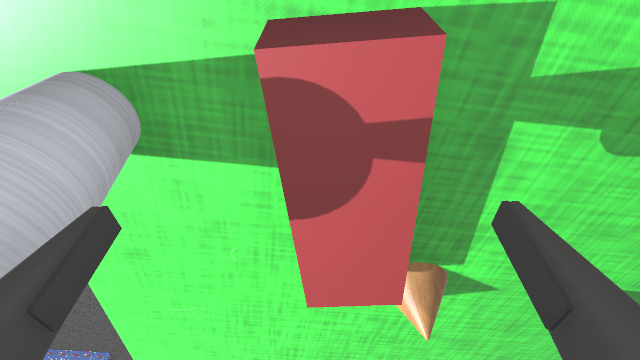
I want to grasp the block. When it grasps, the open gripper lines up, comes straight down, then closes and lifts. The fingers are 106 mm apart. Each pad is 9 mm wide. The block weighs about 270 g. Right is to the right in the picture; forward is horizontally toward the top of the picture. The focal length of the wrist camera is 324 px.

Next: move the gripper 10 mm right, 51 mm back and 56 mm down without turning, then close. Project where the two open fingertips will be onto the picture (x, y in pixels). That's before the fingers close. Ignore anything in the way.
(228, 204) and (435, 201)

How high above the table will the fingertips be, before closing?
16 mm

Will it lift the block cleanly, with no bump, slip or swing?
Yes

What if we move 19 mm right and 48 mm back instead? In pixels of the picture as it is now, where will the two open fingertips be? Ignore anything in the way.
(218, 304) and (502, 302)
